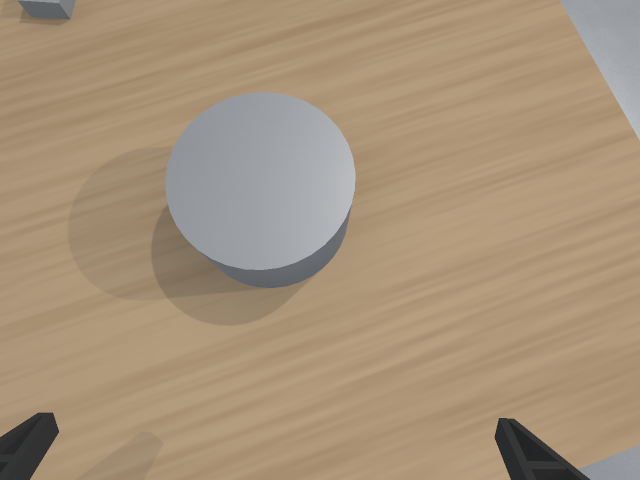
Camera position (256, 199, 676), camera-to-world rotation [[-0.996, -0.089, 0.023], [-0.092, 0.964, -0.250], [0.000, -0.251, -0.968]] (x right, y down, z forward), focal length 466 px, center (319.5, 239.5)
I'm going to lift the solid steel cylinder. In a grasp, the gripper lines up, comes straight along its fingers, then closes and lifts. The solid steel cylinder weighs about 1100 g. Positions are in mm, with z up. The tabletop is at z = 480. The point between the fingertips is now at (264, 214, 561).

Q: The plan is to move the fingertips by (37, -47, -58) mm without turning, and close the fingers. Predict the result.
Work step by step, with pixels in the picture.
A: Open fingertips: (72, 261) and (341, 264)
Their height above the table: 23 mm
Way in: clear.
The fingers overlap it by 13 mm from their tips.
They only catch its edge, so the first finger pushes it aside.
Answer: A finger catches its edge, and pushes it aside.

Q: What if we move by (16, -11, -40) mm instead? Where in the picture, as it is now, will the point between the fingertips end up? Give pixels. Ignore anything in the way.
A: (240, 368)
